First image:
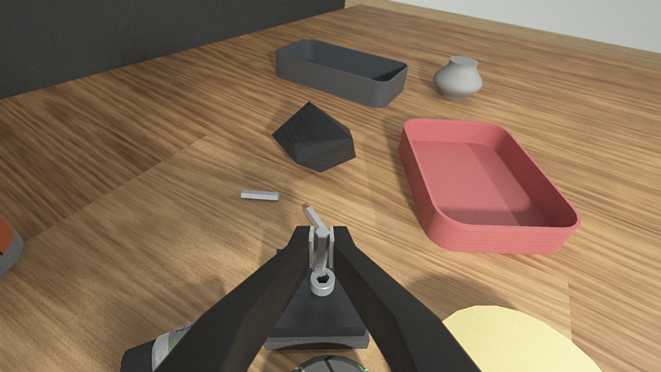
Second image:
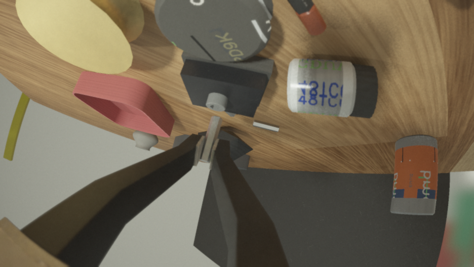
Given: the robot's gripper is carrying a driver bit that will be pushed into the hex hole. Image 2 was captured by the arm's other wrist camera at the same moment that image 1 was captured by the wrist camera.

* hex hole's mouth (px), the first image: (322, 277)
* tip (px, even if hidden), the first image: (318, 268)
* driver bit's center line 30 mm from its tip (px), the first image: (322, 233)
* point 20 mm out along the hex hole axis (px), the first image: (324, 256)
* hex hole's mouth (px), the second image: (215, 107)
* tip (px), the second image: (217, 117)
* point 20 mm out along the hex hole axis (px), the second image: (208, 134)
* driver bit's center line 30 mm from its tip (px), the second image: (205, 159)
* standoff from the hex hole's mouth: 6 mm
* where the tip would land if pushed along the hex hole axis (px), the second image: (219, 109)
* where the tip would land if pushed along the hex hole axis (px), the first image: (317, 274)

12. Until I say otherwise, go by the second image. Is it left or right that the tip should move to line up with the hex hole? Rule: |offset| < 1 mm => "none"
left

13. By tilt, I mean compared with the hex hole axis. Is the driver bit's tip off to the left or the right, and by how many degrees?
The right, 2°

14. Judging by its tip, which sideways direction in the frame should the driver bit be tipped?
Left

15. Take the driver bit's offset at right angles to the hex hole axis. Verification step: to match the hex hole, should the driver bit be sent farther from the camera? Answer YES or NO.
NO

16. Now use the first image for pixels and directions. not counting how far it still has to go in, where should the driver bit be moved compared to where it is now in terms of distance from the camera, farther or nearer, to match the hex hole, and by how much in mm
nearer, 2 mm

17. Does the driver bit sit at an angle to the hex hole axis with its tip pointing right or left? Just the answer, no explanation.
left

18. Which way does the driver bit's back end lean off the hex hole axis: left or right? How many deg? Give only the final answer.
right, 2 degrees
